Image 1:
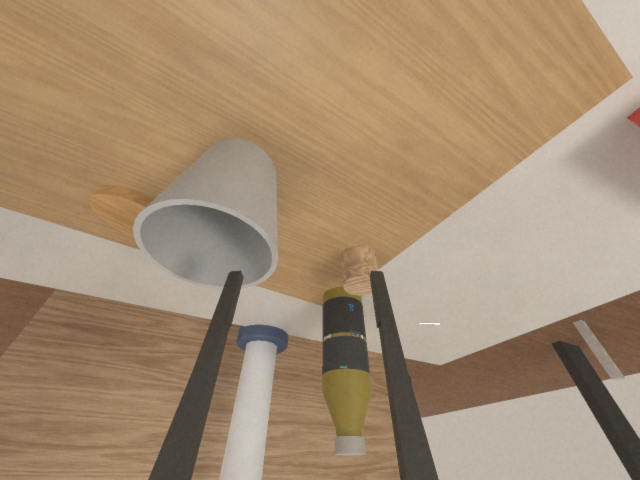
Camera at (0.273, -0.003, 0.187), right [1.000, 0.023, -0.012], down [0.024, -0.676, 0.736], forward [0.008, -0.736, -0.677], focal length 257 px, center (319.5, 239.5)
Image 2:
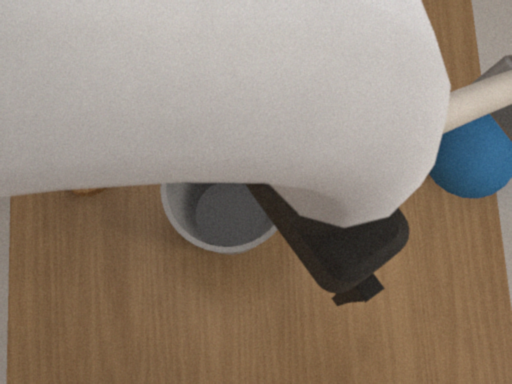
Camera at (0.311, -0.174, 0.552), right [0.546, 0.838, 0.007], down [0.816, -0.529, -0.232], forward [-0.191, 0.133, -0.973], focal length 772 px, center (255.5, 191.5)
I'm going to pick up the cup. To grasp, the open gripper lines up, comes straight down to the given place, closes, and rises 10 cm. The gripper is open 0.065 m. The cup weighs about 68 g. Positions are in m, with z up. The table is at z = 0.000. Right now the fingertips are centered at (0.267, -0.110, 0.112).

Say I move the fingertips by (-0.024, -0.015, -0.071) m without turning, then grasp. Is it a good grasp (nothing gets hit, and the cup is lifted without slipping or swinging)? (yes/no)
yes

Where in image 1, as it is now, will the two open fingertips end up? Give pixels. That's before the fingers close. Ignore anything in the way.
(235, 205) and (323, 205)

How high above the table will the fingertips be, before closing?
0.041 m

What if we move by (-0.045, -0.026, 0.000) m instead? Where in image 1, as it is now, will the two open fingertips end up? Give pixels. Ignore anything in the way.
(174, 297) and (285, 297)

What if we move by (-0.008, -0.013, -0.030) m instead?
(243, 246) and (347, 246)
